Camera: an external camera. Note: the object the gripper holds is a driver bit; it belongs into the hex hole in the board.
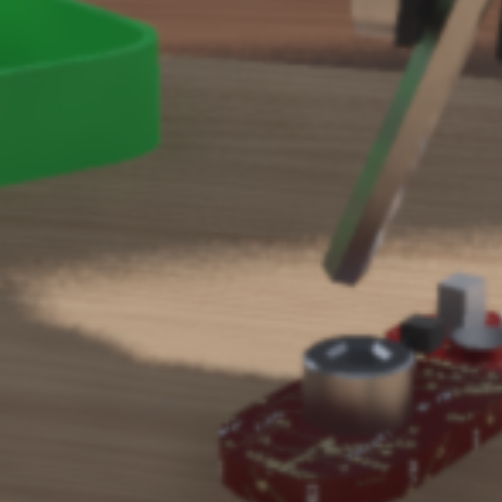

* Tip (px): (342, 272)
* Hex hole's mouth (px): (358, 353)
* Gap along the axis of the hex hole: 10.2 mm
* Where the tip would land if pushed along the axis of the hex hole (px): (341, 355)
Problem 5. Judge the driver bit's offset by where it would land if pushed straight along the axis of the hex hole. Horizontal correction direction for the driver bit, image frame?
right
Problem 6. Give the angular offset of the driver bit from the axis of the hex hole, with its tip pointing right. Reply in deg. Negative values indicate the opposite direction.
-17
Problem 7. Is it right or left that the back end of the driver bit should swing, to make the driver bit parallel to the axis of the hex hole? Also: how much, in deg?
Left, 17°
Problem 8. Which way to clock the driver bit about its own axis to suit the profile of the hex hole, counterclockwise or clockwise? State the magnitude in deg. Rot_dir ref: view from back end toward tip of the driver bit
Can't tell exactly from this view: probably between 23° clockwise and 12° counterclockwise. I'd look again from closer, or from another side.
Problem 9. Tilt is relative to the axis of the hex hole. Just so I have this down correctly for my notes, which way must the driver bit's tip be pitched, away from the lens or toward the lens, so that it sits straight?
Toward
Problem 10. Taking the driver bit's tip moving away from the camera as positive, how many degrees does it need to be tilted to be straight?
-26°
